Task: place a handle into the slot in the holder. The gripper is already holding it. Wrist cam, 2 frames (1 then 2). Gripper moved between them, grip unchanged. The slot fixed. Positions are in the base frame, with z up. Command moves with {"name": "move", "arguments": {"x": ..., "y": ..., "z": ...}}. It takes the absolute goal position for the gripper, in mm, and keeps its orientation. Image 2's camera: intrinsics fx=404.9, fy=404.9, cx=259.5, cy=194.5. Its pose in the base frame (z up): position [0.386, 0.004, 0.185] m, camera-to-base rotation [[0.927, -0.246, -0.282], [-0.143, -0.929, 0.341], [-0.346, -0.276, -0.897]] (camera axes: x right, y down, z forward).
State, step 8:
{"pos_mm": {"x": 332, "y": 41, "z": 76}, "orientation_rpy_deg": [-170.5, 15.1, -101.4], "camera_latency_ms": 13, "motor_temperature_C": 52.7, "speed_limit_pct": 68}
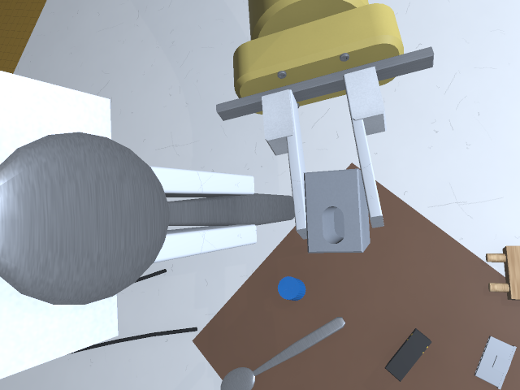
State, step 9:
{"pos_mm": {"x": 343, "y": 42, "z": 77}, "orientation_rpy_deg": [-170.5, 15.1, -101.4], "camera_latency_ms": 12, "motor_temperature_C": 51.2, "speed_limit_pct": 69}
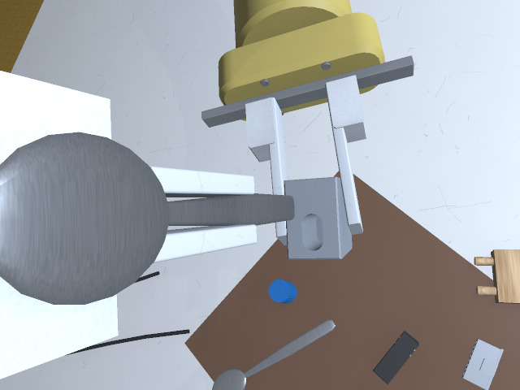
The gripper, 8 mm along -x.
{"name": "move", "arguments": {"x": 335, "y": 42, "z": 77}}
